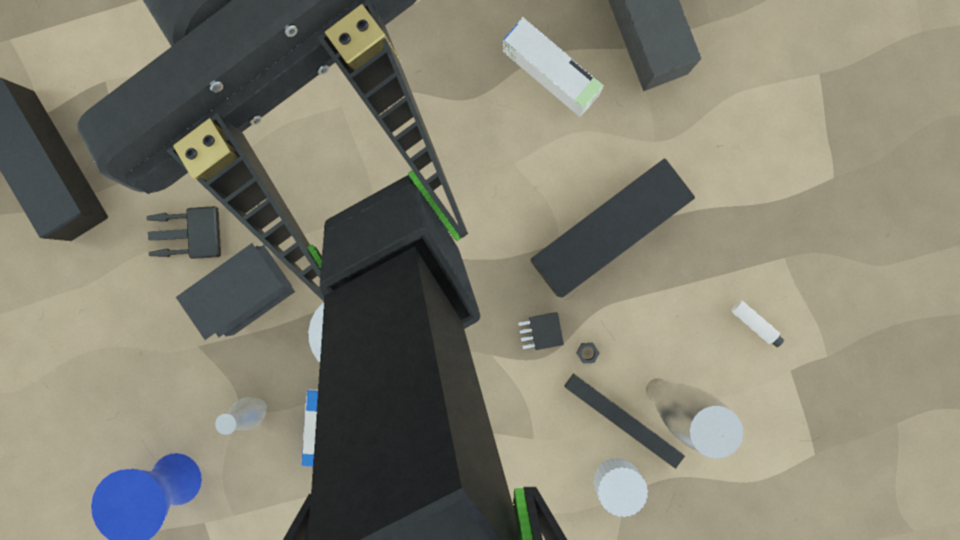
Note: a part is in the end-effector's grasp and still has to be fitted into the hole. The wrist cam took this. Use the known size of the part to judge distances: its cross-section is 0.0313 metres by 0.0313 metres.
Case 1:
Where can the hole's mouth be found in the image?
[402, 303]

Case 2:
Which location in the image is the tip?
[395, 307]

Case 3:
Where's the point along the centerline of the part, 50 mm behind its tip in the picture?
[406, 405]

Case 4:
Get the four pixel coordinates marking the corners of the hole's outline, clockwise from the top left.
[330, 288], [422, 238], [470, 316], [384, 362]

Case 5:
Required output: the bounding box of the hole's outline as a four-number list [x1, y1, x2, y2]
[330, 238, 470, 362]

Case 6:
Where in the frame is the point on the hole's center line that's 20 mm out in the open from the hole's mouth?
[407, 336]

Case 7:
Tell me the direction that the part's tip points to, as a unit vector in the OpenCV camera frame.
[-0.16, -0.45, 0.88]

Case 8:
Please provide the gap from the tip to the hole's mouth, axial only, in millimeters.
3.0 mm

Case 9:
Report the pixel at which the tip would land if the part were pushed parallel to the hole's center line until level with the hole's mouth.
[394, 303]

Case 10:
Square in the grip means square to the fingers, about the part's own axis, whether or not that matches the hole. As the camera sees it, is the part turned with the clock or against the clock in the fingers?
against

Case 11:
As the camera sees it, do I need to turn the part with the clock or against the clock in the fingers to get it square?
with

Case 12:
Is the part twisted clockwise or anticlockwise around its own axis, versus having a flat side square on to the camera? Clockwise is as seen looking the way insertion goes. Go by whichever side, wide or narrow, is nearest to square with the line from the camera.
anticlockwise

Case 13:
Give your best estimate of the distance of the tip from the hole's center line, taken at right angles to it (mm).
2.5 mm
